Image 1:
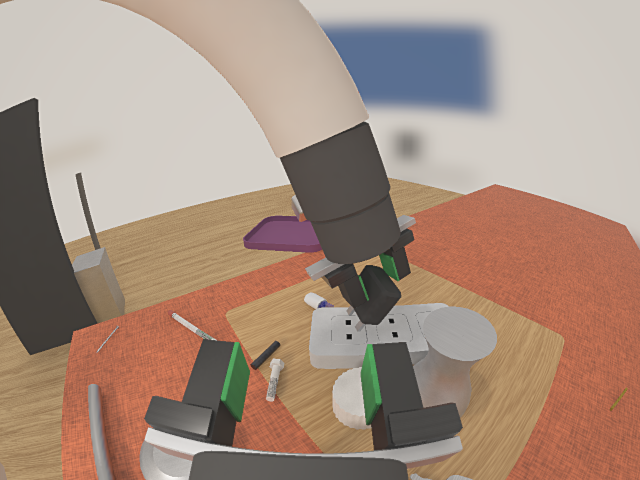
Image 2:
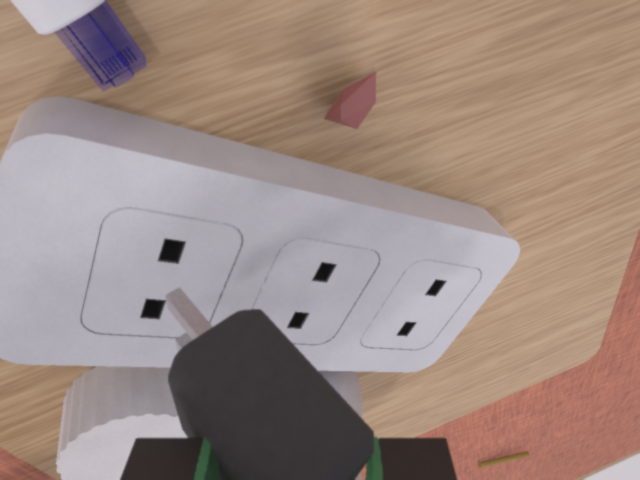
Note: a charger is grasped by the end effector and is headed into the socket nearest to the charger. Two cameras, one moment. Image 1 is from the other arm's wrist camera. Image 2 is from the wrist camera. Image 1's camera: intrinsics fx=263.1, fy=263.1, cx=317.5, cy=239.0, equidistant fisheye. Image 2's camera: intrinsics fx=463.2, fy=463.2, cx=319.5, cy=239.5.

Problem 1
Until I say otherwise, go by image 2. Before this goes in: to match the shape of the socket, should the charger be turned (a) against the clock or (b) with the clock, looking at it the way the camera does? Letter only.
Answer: b

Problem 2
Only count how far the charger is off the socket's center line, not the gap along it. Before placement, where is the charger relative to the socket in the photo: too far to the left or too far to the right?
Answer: It's too far to the right.

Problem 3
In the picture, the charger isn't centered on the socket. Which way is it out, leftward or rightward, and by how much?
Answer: Rightward, 3.2 mm

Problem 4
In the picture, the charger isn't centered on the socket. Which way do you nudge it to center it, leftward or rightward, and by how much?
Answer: Leftward, 3.2 mm

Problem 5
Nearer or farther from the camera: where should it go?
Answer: nearer

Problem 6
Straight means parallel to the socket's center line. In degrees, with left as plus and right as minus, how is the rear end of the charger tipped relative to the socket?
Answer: -27°

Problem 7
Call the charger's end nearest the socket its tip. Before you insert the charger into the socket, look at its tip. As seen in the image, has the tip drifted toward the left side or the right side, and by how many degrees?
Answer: The left side, 27 degrees

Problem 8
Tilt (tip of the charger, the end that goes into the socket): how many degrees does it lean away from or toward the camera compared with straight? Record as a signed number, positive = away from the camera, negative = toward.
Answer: -10°

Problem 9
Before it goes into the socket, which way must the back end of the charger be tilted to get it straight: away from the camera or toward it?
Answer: The back end must be tilted 10° toward the camera.
